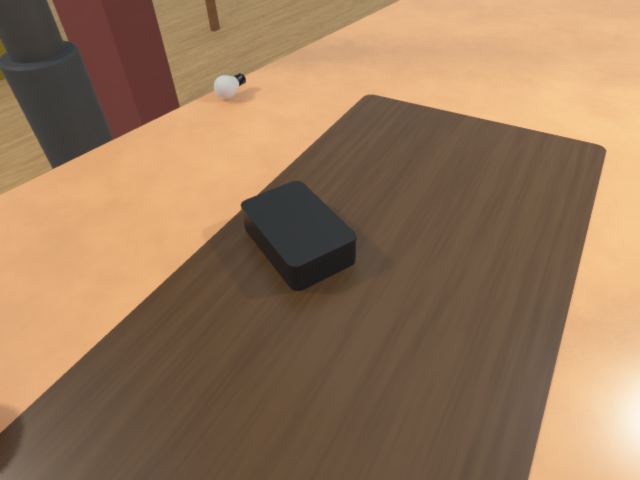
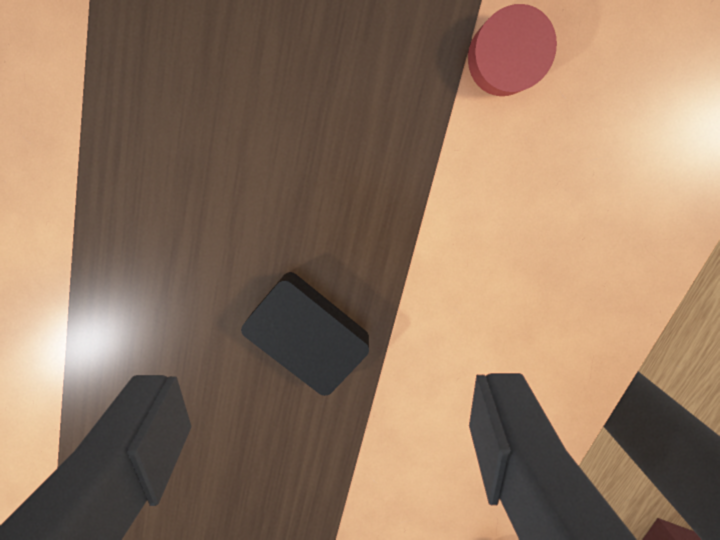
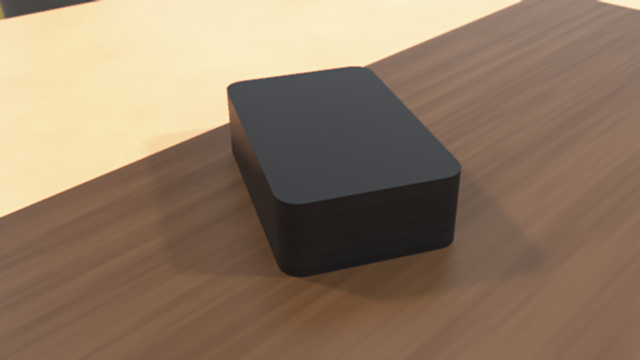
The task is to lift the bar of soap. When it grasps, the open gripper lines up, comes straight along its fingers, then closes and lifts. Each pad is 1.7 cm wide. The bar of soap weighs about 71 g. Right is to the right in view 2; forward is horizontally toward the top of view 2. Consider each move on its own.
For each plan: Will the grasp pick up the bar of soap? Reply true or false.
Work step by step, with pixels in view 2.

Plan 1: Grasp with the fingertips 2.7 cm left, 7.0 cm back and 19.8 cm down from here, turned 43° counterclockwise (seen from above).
Open fingertips: (283, 369) and (350, 307)
Their height above the table: 0.9 cm
Way in: clear.
The fingers overlap it by 1.7 cm from their tips.
Width at the pads: 5.1 cm
Once gripped, the pads press on it about 5° from head-on.
Weight: about 71 g
Center of mass: (307, 333)
The pads can hold that.
Answer: true

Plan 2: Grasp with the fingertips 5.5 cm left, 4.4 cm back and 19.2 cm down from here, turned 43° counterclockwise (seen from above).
Open fingertips: (240, 338) and (307, 273)
Their height above the table: 1.4 cm
Way in: clear.
The fingers overlap it by 1.2 cm from their tips.
Width at the pads: 5.0 cm
Once gripped, the pads press on it head-on.
Weight: about 71 g
Center of mass: (307, 333)
The pads can hold that.
Answer: true

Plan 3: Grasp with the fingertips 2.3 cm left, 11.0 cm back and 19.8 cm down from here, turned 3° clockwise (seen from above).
Open fingertips: (276, 387) and (368, 391)
Their height above the table: 0.9 cm
Way in: clear.
The fingers overlap it by 1.3 cm from their tips.
They meet a corner or a slope.
That's too steep for friction to hold.
Answer: false

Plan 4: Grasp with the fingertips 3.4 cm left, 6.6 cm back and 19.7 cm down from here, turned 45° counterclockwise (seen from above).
Open fingertips: (274, 365) and (338, 301)
Their height above the table: 0.9 cm
Way in: clear.
The fingers overlap it by 1.7 cm from their tips.
Width at the pads: 5.0 cm
Once gripped, the pads press on it head-on.
Weight: about 71 g
Center of mass: (307, 333)
The pads can hold that.
Answer: true

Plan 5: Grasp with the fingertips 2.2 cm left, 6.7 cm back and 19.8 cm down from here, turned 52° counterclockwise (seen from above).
Open fingertips: (296, 369) and (351, 298)
Their height above the table: 0.8 cm
Way in: clear.
The fingers overlap it by 1.7 cm from their tips.
Width at the pads: 5.0 cm
Once gripped, the pads press on it head-on.
Weight: about 71 g
Center of mass: (307, 333)
The pads can hold that.
Answer: true

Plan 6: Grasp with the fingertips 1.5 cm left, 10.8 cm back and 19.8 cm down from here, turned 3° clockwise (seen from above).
Open fingertips: (286, 384) and (379, 388)
Their height above the table: 0.9 cm
Way in: clear.
The fingers overlap it by 1.4 cm from their tips.
They meet a corner or a slope.
That's too steep for friction to hold.
Answer: false

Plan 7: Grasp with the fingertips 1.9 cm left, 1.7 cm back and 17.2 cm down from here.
Open fingertips: (268, 277) and (376, 276)
Their height above the table: 3.4 cm
Way in: clear.
Between the pads: nothing. They close 1.0 cm short of it.
Answer: false

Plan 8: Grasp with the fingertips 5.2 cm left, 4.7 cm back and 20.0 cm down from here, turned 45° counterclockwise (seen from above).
Open fingertips: (248, 338) and (312, 273)
Their height above the table: 0.7 cm
Way in: clear.
The fingers overlap it by 1.9 cm from their tips.
Width at the pads: 5.0 cm
Once gripped, the pads press on it head-on.
Weight: about 71 g
Center of mass: (307, 333)
The pads can hold that.
Answer: true
